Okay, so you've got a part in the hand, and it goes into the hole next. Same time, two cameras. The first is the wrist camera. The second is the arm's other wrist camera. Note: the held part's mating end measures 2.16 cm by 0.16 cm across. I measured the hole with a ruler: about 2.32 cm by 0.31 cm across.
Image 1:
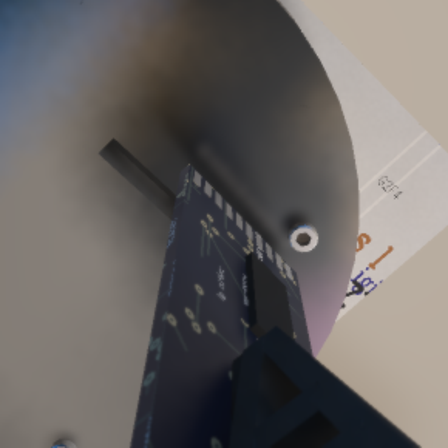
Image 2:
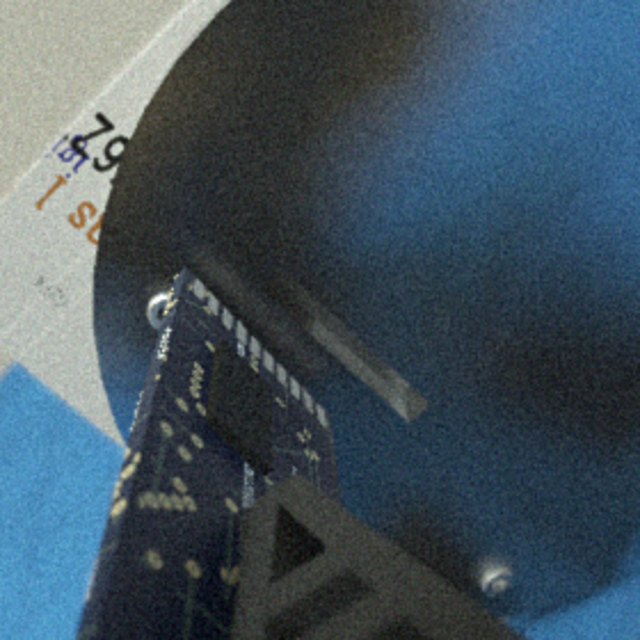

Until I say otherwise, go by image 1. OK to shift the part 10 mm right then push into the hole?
Not yet. That move goes the wrong way. Swing the part's back end 3 degrees left, pivoting on its leading end. Turn it 4 degrees counterclockwise, as seen from its back end. Shift the part 10 mm left. Then push it straight in.
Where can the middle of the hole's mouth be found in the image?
(168, 202)
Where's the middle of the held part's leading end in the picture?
(240, 223)
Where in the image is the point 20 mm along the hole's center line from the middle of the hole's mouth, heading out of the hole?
(143, 277)
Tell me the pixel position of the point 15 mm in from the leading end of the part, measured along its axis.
(243, 286)
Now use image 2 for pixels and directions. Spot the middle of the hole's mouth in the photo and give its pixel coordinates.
(349, 349)
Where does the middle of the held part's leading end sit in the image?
(254, 348)
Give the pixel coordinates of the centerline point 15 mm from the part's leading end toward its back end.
(252, 423)
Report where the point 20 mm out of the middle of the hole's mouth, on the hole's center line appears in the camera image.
(380, 457)
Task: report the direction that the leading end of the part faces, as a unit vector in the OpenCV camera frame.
[-0.01, -0.21, 0.98]
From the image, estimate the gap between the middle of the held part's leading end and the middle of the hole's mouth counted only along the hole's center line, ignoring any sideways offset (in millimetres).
3
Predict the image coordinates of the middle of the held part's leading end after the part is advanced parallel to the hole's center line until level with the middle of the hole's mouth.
(253, 336)
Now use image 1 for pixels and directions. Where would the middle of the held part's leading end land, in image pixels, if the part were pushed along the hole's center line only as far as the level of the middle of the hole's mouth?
(240, 214)
